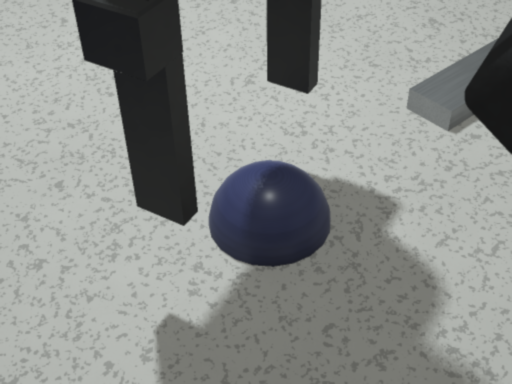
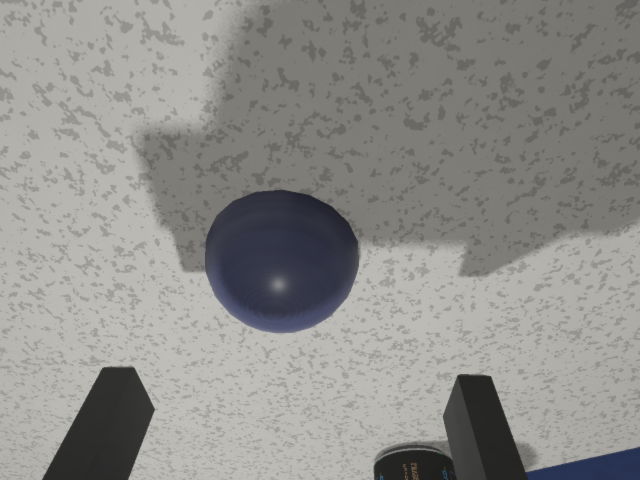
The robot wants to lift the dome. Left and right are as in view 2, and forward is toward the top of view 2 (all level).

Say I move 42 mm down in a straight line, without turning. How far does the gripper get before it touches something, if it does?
All the way
